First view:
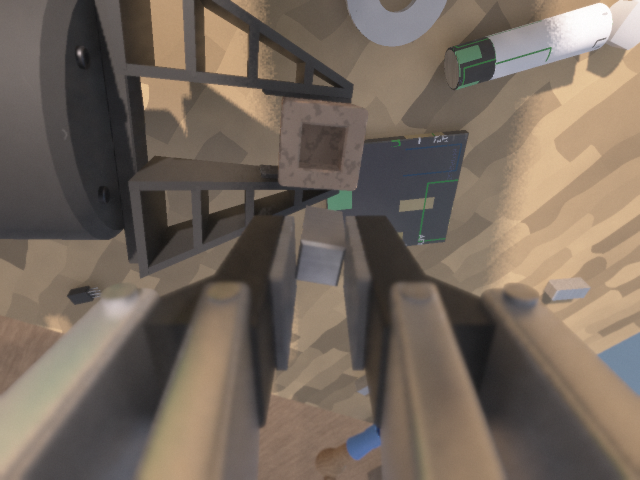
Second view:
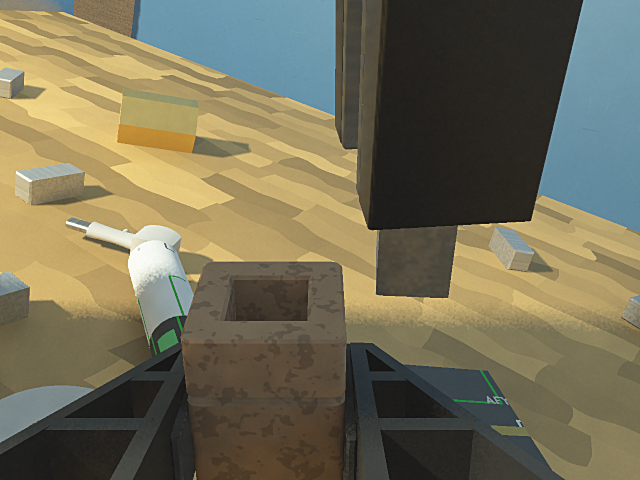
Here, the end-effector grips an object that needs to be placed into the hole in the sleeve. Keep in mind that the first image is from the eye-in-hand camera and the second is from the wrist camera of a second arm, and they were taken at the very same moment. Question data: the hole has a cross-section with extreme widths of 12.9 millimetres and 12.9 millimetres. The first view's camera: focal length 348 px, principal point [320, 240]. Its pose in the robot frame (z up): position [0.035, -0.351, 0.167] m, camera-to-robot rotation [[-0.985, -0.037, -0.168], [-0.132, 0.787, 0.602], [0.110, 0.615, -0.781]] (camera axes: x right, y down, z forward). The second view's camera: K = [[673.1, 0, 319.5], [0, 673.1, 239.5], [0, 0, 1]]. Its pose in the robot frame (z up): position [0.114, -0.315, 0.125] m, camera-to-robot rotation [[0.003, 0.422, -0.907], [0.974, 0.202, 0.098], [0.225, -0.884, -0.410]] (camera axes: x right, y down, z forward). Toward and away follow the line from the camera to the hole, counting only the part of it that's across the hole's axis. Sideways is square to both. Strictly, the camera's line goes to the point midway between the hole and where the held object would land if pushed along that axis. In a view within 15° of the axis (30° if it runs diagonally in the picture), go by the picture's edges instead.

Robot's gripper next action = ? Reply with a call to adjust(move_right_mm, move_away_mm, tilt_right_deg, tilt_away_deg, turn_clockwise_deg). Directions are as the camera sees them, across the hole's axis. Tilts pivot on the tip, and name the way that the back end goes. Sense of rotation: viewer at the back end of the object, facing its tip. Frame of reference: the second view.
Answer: adjust(-23.2, -2.7, 0, 7, -4)
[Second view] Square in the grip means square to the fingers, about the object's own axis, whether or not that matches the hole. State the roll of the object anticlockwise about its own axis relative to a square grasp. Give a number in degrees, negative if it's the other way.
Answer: -10.2
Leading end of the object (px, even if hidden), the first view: [321, 224]
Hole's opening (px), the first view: [322, 148]
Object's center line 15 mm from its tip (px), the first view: [320, 244]
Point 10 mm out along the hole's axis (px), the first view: [326, 155]
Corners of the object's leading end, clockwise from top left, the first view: [308, 207], [339, 212], [333, 240], [303, 235]
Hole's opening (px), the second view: [268, 296]
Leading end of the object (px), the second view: [410, 278]
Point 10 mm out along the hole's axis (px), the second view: [266, 242]
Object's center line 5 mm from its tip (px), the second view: [412, 253]
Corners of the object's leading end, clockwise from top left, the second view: [380, 259], [437, 262], [442, 298], [380, 295]
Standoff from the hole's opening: 2 mm
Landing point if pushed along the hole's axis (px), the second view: [409, 290]
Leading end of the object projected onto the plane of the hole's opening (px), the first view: [320, 221]
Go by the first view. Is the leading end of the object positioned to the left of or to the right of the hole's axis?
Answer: Left
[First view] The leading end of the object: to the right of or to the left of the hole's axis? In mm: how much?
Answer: 9 mm left
